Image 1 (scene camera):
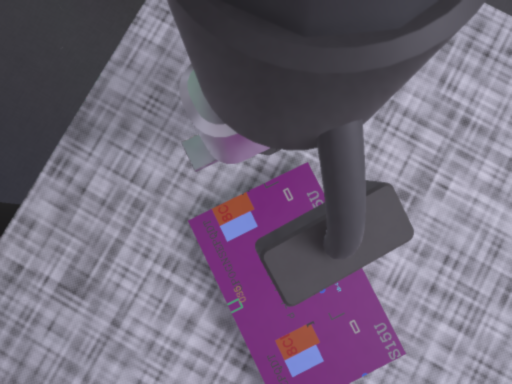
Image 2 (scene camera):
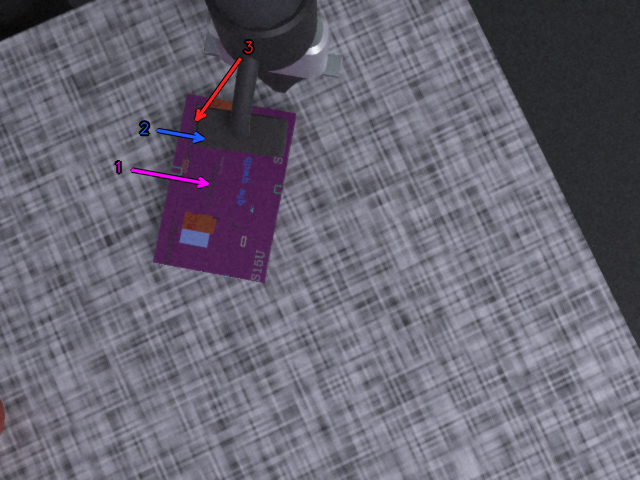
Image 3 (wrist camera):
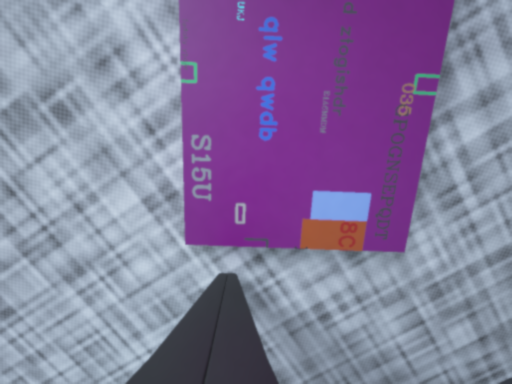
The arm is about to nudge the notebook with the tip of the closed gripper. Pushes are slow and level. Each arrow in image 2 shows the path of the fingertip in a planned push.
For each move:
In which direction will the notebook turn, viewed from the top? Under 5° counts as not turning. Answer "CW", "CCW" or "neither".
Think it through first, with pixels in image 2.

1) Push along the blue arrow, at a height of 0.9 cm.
Center of mass: (225, 188)
Path: (158, 130) to (202, 138)
Looking along the push, its line passes 4.0 cm left of the center of mass.
Pushing on the left turns it clockwise.
Answer: CW
